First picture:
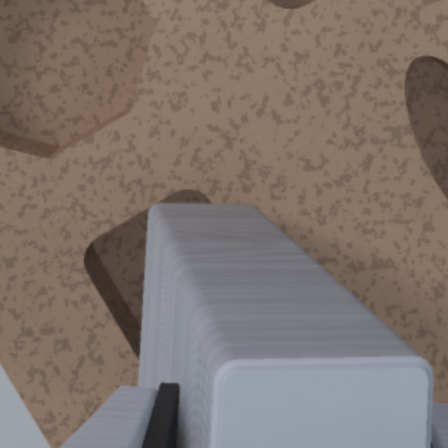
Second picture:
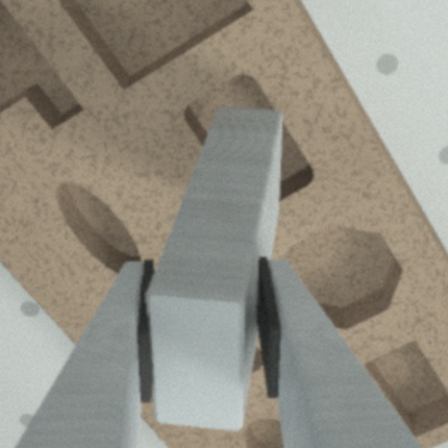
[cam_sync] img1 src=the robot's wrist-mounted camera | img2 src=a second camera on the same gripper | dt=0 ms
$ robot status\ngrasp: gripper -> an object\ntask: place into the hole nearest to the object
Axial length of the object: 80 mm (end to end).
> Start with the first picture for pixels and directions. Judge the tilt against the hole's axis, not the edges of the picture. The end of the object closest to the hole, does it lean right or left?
It leans left.

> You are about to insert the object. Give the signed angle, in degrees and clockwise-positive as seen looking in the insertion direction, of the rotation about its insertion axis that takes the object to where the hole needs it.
-33°

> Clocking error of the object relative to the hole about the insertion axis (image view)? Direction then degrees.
CW 33 deg

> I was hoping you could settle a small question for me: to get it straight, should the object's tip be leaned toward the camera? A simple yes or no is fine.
Yes

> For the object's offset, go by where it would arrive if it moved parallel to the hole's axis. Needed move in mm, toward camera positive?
-2.9 mm
